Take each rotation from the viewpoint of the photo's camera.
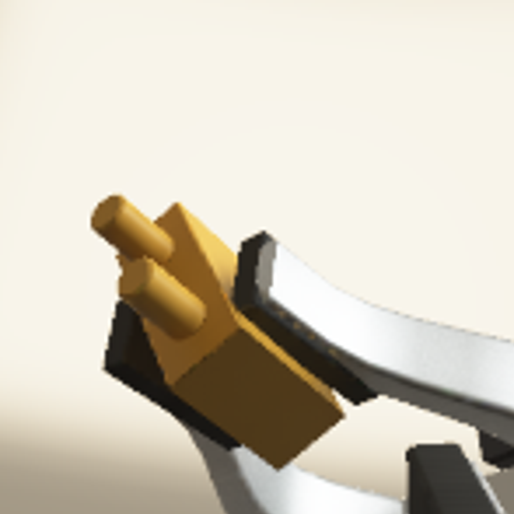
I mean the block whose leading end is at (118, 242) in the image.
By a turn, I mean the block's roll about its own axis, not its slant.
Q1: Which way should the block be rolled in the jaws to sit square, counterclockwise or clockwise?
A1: clockwise
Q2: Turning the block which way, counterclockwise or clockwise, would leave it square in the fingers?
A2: clockwise
